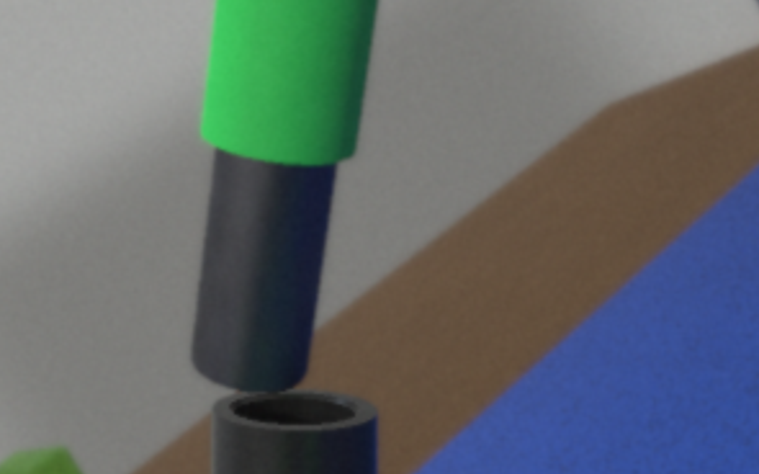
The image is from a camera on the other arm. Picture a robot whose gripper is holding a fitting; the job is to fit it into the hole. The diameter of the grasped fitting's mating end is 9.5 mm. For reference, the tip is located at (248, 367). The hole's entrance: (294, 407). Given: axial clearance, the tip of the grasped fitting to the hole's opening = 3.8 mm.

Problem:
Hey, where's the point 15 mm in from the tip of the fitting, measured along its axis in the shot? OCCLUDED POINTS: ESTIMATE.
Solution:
(272, 187)
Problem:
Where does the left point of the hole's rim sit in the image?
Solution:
(234, 407)
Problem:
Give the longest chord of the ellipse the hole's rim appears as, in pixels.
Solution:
121 px
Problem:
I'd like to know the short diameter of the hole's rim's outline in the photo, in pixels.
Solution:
30 px
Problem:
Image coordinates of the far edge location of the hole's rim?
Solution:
(293, 393)
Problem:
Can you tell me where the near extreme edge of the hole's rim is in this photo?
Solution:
(295, 423)
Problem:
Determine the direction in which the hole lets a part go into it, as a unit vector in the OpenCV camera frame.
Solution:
[0.00, 1.00, 0.05]
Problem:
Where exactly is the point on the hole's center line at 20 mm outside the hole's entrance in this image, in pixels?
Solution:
(295, 162)
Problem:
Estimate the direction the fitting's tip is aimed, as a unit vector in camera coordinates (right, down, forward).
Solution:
[-0.11, 0.96, 0.26]
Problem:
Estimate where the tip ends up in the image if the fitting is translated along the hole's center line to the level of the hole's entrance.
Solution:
(248, 414)
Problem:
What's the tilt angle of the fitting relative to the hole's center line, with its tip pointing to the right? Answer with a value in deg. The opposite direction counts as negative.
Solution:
-7
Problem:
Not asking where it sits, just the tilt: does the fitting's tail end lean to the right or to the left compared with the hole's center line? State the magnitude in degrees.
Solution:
Right, 7°
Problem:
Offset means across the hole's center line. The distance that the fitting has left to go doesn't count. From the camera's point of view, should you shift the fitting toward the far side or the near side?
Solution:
The far side
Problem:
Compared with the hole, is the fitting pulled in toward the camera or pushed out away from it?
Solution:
Pulled in
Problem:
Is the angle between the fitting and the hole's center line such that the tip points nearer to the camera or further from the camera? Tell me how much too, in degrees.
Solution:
Further, 12°
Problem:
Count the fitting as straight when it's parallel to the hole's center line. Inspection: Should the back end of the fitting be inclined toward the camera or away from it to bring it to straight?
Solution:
The back end should be inclined 12° away from the camera.
